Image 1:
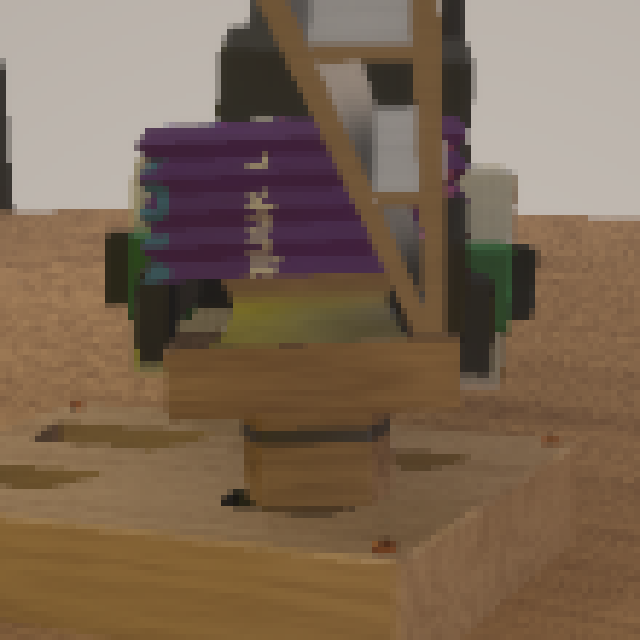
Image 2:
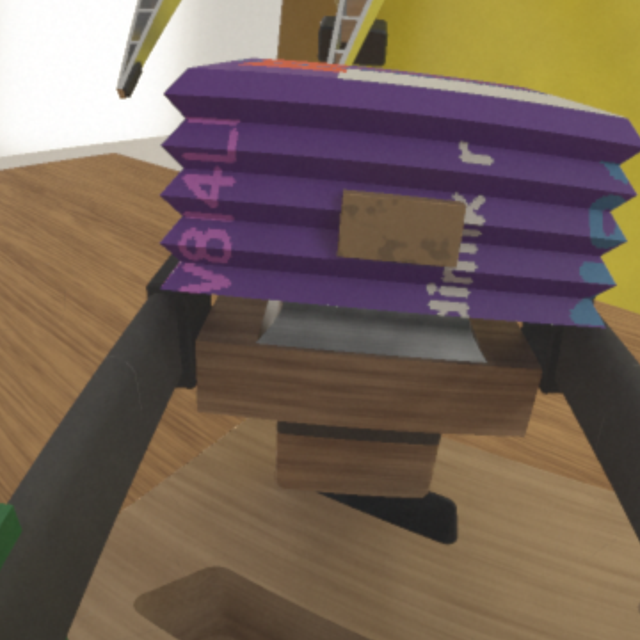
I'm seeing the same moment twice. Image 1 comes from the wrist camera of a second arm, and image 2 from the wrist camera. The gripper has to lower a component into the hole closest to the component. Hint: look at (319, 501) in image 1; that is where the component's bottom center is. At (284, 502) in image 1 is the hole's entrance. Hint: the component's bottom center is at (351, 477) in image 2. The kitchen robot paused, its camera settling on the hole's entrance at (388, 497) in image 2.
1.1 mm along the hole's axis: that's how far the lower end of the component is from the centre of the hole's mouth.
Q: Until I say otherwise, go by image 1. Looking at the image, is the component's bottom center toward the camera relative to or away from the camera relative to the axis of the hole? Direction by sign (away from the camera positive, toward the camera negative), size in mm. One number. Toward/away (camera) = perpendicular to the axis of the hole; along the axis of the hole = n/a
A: -4.4
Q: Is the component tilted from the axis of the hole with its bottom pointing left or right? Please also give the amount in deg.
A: 0°
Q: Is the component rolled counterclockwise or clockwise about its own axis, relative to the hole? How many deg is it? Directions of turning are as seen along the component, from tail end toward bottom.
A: 28° counterclockwise
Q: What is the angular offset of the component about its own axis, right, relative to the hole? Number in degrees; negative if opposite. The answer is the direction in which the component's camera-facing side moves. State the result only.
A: 28
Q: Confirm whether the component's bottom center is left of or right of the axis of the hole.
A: Right
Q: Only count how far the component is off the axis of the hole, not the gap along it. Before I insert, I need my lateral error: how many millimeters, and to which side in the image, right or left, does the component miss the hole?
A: 7.1 mm, right
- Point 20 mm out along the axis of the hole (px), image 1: (279, 407)
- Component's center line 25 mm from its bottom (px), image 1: (314, 379)
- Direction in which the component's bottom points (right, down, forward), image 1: [0.03, 0.93, 0.35]
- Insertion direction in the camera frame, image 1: [0.03, 0.93, 0.35]
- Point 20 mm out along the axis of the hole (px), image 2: (402, 414)
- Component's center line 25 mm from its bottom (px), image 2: (365, 369)
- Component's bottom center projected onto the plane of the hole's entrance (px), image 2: (351, 481)
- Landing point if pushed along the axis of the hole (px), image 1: (319, 507)
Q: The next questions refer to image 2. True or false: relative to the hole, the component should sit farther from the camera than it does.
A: False
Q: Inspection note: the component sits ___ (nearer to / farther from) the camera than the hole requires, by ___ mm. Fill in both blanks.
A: Farther from, 3.2 mm
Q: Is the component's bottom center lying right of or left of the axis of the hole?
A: Left
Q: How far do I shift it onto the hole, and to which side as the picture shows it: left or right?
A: 7.7 mm to the right
